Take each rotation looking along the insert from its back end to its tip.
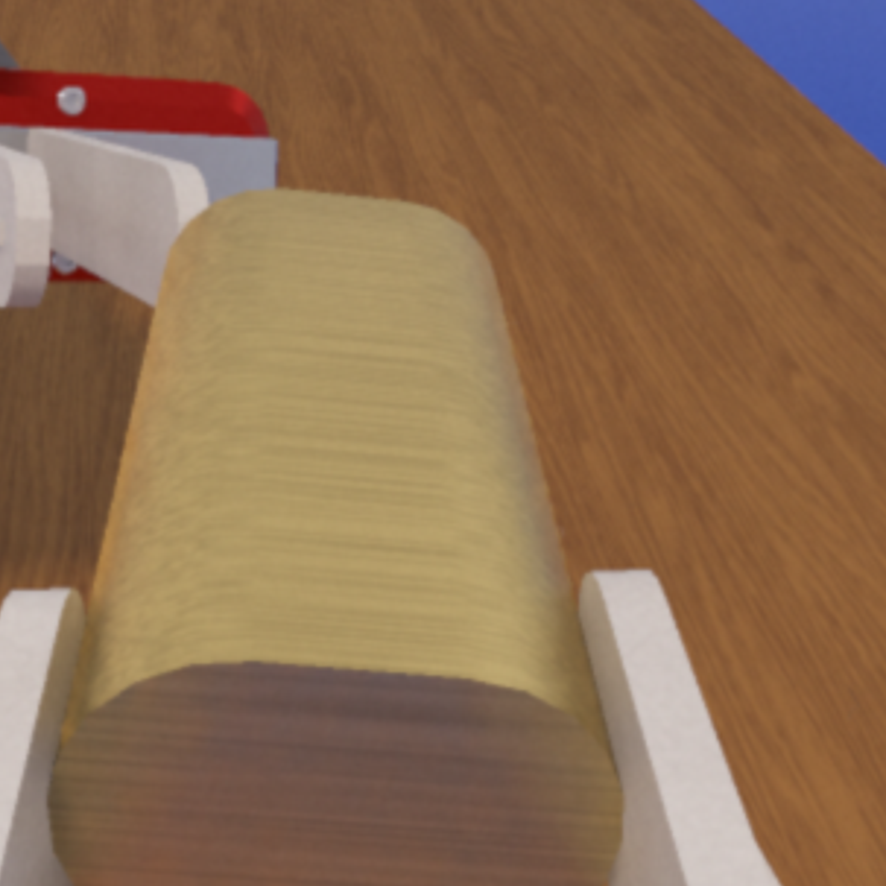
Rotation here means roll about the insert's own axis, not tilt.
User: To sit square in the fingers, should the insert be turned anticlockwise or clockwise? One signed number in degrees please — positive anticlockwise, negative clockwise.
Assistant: 8
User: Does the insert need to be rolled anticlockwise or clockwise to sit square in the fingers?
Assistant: Anticlockwise
